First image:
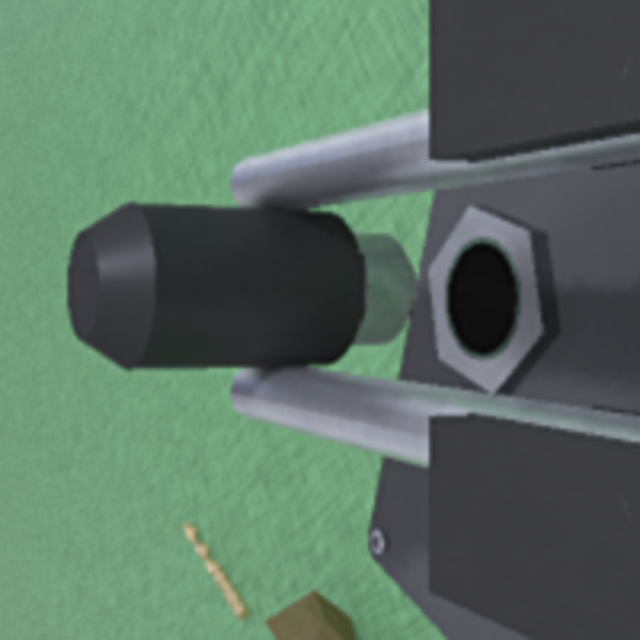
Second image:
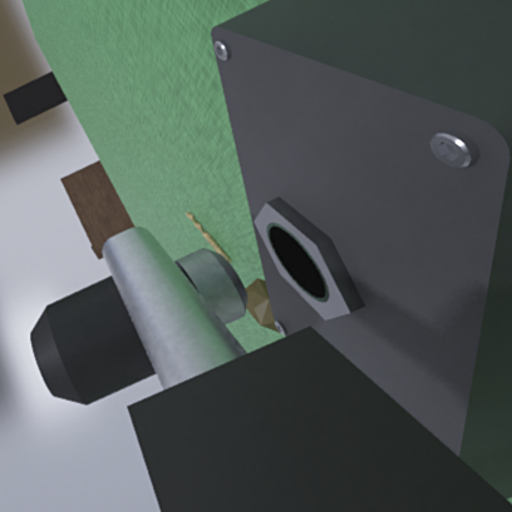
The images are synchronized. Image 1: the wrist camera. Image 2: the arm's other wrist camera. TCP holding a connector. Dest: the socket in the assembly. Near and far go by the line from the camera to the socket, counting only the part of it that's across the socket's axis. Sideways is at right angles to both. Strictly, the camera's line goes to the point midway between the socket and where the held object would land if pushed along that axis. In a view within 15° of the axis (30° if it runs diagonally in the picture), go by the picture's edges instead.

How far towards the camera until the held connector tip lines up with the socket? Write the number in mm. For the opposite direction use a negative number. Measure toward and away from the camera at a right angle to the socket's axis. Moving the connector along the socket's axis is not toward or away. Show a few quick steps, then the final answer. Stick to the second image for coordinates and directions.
The second image: tip at [231, 276], socket at [295, 261]
The first image: tip at [394, 289], socket at [481, 298]
Let g be the gap along the axis, d the offset away from the second image's camera, and s the offset downward in the second image
s ≈ -2.8 mm
In the second image it looks 15.4 mm out along the axis: 0.94 g + 0.33 d = 15.4
In the first image it looks -1.6 mm across the axis (down is positive): 0.59 d + 0.81 s = -1.6
Solving: g = 16.0 mm, d = 1.1 mm
So: 1.1
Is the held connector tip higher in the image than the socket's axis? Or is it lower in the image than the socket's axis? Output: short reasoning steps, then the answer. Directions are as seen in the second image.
Tip at [231, 276], socket at [295, 261]
Gap along the axis ≈ 15.9 mm
Pushed straight in, it lands at [287, 251]
Its miss has a component of 12.3 px up in the image
Scale that way ≈ 4.36 px/mm
Offset = 12.3 / 4.36 = 2.8 mm
So: Higher
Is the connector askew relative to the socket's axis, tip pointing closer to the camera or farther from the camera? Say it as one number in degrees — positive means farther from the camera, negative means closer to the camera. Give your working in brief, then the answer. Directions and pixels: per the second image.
Tip at [231, 276]
50 mm back along its center line: [62, 354]
If it were straight, that would be at [62, 353]
The difference has a component of 0.5 px closer to the camera
At about 0.63 px/mm, that's 0.5 / 0.63 = 0.8 mm
Its rear end leans asin(0.8 / 50) = 1° that way, so its tip points farther from the camera
So: 1
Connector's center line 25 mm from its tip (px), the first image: [264, 287]
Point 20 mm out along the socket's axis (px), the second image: [224, 293]
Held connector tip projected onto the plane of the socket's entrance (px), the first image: [472, 289]
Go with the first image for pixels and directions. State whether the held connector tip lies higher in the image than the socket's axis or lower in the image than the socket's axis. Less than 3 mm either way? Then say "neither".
neither
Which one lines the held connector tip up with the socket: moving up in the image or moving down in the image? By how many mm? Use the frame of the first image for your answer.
1.6 mm down
